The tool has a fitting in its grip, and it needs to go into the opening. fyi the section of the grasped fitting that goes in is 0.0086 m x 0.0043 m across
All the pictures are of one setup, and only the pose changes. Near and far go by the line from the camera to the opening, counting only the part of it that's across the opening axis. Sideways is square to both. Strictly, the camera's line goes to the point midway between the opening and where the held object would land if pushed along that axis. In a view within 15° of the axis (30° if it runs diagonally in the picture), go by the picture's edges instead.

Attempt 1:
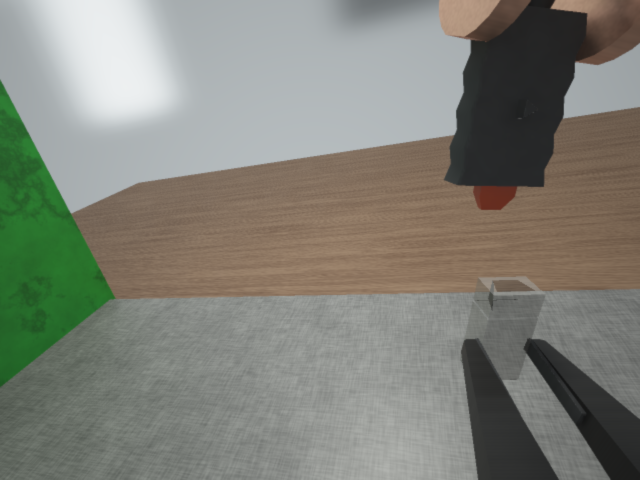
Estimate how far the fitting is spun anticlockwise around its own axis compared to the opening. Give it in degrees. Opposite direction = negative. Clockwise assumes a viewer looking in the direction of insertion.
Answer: +8
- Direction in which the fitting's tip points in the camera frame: [-0.05, 0.94, 0.33]

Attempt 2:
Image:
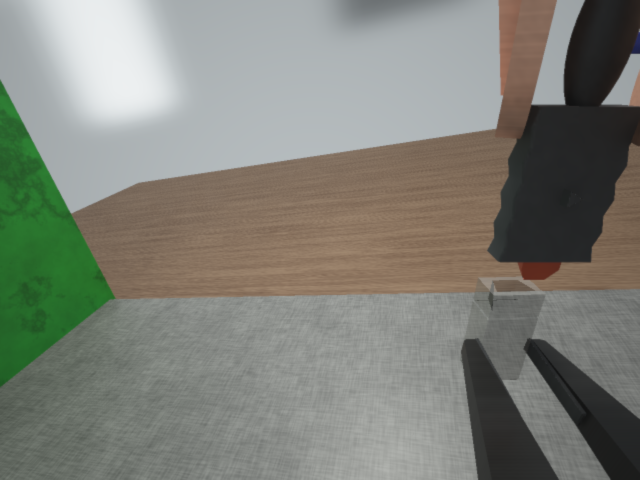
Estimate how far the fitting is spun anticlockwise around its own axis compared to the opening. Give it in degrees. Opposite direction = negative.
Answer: -2
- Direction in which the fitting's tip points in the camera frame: [0.00, 0.91, 0.41]

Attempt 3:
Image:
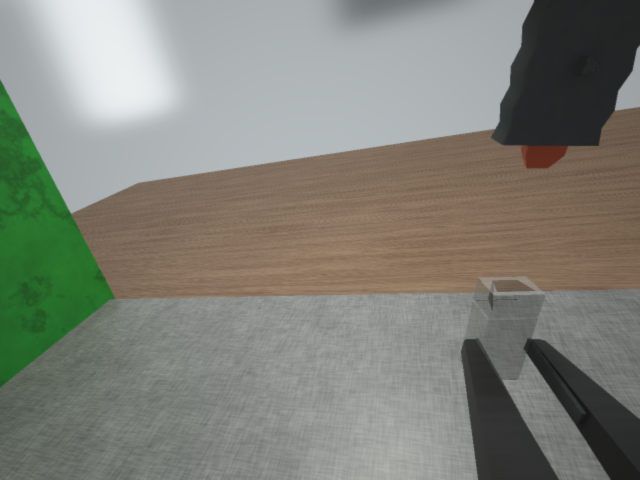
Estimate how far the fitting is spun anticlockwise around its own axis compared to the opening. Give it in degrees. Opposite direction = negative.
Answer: -1
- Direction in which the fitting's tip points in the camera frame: [-0.01, 0.85, 0.52]

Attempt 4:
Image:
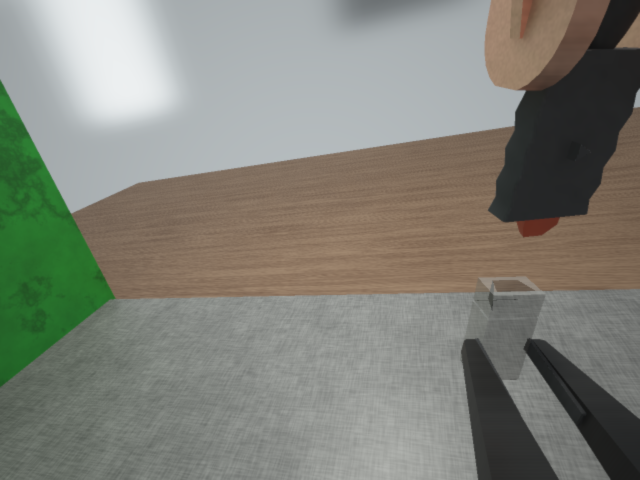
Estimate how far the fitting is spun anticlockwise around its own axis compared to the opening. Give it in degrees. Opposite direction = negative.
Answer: +7
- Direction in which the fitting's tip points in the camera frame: [0.01, 0.86, 0.51]

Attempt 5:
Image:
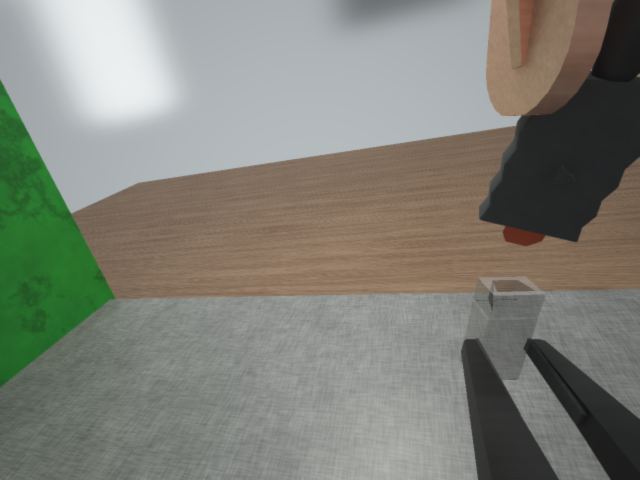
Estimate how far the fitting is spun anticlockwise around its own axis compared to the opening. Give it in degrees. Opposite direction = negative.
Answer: -22
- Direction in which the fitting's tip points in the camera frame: [-0.04, 0.75, 0.66]
